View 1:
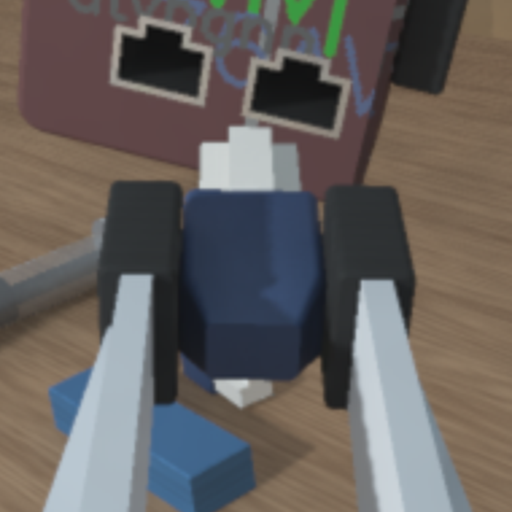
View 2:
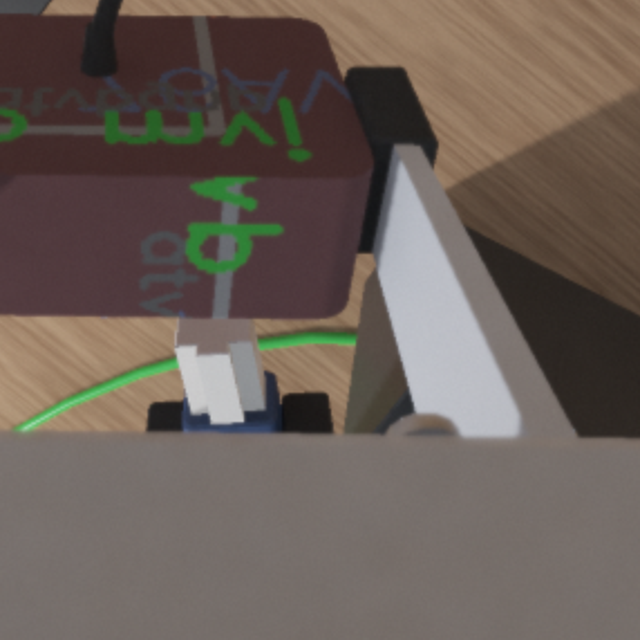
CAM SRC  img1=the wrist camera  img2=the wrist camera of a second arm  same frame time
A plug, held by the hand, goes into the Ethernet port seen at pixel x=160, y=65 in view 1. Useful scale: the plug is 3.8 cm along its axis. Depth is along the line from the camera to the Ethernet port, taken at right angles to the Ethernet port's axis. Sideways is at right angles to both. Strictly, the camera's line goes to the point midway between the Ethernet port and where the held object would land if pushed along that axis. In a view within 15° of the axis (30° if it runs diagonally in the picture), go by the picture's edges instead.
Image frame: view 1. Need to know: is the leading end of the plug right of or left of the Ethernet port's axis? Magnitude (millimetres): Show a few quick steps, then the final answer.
Tip at [247, 166], Ethernet port at [160, 65]
Gap along the axis ≈ 22.4 mm
Pushed straight in, it lands at [283, 91]
Its miss has a component of 119.4 px right
Scale that way ≈ 7.2 px/mm
Offset = 119.4 / 7.2 = 16.6 mm
So: right, 16.6 mm
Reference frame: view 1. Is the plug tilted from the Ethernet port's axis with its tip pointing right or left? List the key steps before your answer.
Tip at [247, 166]
30 mm back along its center line: [251, 307]
If it were straight, that would be at [184, 296]
The difference has a component of 61.8 px right
At about 9.51 px/mm, that's 61.8 / 9.51 = 6.5 mm
Its tail end leans asin(6.5 / 30) = 13° that way, so its tip points left
So: left
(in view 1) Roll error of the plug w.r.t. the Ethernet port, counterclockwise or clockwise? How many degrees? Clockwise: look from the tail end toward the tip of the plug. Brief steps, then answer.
Across its tip, its midline runs from [201, 165] to [294, 167]
Matched to the Ethernet port, that would run from [201, 160] to [294, 172]
So it's rolled about 7° counterclockwise
So: counterclockwise, 7 degrees
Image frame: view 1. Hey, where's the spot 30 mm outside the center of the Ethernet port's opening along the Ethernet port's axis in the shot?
[92, 163]
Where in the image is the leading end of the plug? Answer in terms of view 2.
[213, 328]
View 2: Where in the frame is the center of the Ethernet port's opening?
[97, 205]
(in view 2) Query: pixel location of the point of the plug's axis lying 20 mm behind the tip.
[233, 419]
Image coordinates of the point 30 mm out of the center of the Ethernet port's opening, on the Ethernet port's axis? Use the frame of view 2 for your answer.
[96, 360]
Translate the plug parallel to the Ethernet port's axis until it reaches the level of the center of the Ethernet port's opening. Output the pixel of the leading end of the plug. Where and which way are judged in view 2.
[224, 209]
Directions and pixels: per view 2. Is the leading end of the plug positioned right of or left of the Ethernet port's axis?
right
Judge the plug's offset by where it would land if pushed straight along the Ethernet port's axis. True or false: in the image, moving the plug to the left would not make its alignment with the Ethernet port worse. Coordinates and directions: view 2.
True
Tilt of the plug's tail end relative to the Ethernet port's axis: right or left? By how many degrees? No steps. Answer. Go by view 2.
right, 14 degrees
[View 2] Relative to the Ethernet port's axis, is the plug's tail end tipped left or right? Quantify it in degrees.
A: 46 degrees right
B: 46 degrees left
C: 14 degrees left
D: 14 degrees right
D
